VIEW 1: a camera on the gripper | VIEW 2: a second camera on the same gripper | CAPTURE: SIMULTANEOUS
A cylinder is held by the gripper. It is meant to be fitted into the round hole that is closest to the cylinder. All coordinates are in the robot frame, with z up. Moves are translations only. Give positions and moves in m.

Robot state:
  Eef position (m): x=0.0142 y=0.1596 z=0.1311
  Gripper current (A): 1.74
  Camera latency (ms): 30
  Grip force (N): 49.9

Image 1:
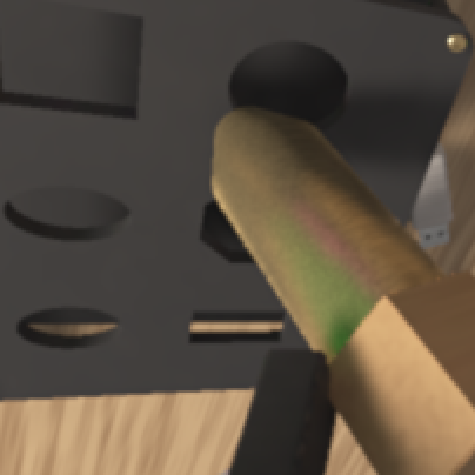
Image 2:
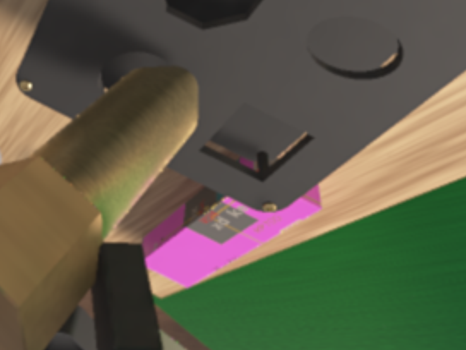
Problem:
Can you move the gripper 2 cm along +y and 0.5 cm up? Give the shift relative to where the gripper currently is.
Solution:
x=0.0000 y=0.0200 z=0.0050
